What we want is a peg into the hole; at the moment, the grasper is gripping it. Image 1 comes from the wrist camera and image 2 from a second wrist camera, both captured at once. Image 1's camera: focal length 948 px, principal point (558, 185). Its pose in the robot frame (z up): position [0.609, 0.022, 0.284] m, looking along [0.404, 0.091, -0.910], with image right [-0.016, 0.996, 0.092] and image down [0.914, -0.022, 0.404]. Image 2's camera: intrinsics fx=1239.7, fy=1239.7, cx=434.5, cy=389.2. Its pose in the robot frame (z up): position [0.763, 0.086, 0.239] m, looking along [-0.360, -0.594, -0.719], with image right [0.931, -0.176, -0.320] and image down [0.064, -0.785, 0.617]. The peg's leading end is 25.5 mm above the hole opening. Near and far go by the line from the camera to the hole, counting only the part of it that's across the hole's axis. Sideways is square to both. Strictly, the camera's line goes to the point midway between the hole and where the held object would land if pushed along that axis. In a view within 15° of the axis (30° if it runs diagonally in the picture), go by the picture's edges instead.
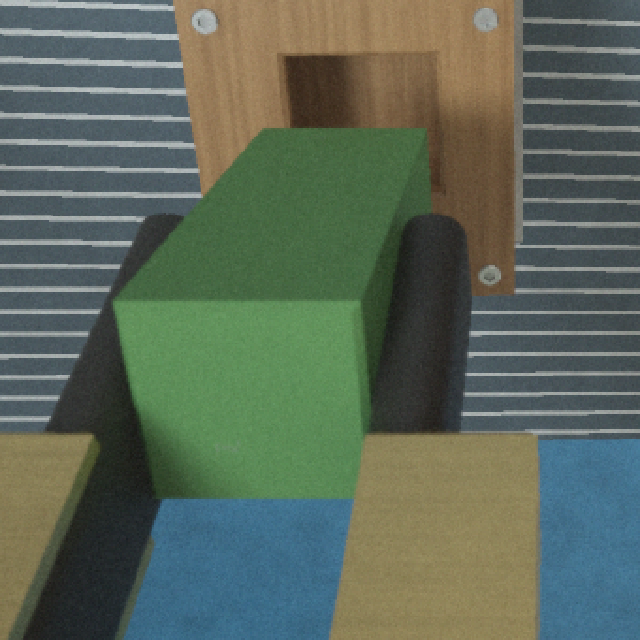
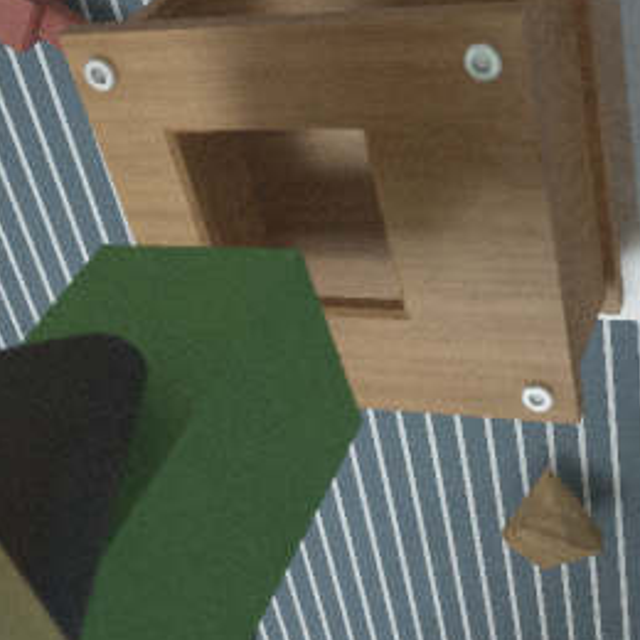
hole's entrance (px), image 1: (364, 128)
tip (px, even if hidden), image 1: (353, 201)
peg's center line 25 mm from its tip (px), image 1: (320, 266)
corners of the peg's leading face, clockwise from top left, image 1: (270, 131), (422, 131), (430, 266), (287, 266)
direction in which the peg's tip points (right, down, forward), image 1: [0.00, -0.39, 0.92]
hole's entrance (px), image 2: (288, 226)
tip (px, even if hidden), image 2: (238, 329)
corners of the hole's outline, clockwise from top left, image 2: (170, 134), (359, 132), (402, 314), (227, 306)
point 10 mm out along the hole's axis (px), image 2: (259, 263)
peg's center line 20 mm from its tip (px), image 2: (167, 440)
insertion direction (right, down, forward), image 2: [0.32, -0.62, 0.72]
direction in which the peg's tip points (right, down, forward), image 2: [0.32, -0.68, 0.65]
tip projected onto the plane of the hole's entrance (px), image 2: (315, 226)
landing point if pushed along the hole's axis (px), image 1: (366, 148)
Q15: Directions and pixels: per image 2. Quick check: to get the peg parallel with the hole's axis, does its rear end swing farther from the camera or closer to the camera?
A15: closer
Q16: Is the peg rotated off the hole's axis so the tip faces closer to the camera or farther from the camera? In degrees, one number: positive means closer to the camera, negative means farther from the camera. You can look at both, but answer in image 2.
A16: 5
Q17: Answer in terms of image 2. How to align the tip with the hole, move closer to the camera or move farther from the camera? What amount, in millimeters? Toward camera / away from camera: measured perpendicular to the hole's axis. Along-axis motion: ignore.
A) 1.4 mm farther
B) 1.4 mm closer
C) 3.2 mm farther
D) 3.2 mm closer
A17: C
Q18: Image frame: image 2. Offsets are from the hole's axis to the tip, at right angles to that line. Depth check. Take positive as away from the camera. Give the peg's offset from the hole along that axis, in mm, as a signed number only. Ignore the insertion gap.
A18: -3.2
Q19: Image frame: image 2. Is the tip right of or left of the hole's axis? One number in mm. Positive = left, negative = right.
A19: -3.1
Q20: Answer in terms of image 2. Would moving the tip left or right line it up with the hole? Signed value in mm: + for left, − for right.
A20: 3.1
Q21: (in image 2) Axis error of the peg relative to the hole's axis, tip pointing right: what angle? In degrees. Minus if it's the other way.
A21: -3
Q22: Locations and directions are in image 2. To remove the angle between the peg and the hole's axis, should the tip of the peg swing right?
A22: yes
